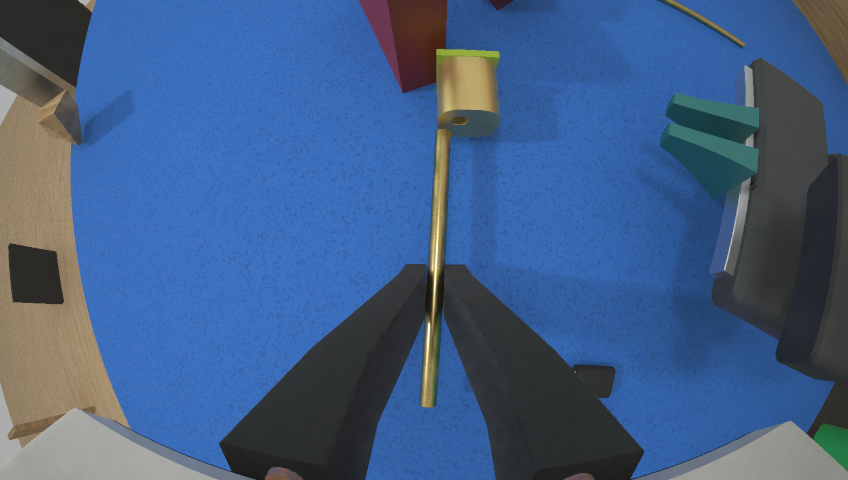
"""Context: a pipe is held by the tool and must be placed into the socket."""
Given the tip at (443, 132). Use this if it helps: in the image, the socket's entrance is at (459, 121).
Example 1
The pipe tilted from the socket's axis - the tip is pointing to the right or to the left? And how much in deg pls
right, 2°

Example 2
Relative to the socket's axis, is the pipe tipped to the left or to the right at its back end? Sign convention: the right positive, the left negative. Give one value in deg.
-2

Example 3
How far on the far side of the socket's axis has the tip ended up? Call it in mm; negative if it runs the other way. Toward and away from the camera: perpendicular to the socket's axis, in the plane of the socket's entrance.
+6.9

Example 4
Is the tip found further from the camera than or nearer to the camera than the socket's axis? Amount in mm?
further, 6.9 mm

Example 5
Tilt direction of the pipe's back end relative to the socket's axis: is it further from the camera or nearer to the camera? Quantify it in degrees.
nearer, 1°
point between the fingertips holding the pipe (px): (435, 284)
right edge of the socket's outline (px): (467, 121)
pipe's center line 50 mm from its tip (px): (438, 234)
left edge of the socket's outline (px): (450, 121)
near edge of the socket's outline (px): (459, 116)
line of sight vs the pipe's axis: 63°
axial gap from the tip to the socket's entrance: 2.6 mm
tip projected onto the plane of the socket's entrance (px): (443, 127)
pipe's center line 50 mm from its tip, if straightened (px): (442, 234)
